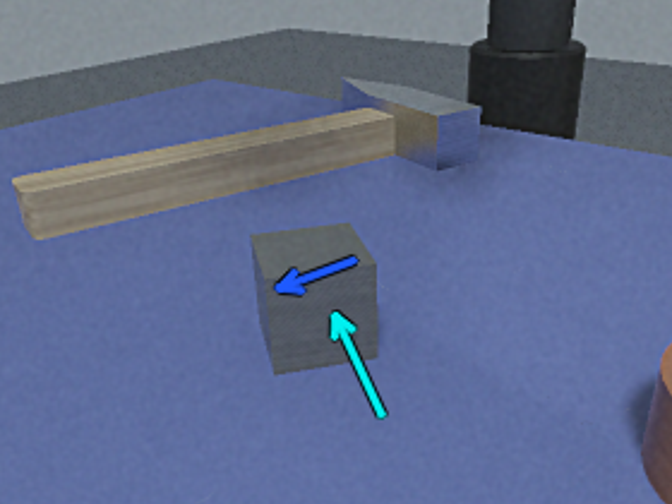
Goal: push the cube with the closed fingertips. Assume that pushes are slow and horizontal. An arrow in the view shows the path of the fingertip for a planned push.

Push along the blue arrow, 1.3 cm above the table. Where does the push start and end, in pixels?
From [353, 260] to [279, 288]

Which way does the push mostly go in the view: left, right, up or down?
left

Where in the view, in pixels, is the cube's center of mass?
[313, 295]

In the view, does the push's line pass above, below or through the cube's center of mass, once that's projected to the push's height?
Above it

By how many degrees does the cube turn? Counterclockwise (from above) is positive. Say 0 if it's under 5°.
16
